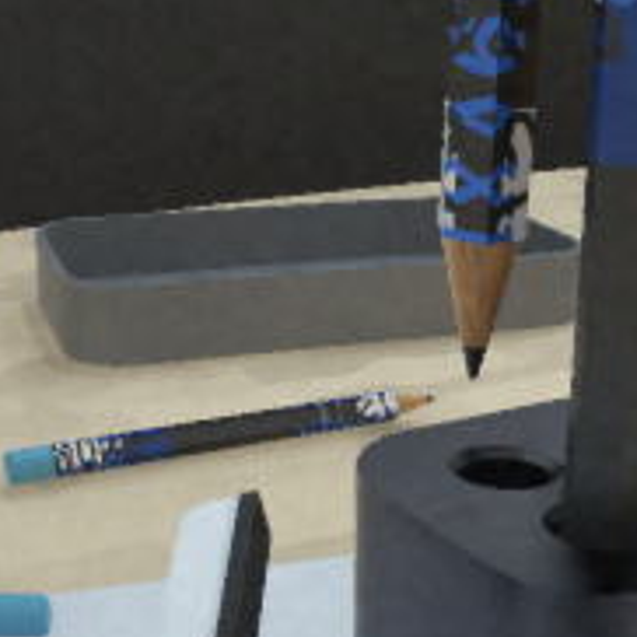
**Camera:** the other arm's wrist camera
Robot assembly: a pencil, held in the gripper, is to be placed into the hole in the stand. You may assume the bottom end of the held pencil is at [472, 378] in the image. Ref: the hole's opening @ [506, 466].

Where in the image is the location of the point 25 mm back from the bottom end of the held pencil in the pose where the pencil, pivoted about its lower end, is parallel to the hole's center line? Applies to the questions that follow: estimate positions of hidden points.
[486, 83]

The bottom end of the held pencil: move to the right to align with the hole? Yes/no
Yes

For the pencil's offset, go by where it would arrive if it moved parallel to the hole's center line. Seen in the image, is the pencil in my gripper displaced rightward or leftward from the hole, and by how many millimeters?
Leftward, 3.3 mm

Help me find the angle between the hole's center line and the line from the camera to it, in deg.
67°

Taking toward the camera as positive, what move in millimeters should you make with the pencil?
-2.2 mm

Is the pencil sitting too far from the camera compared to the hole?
No

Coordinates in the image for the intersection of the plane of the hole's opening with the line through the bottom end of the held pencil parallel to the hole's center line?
[467, 474]
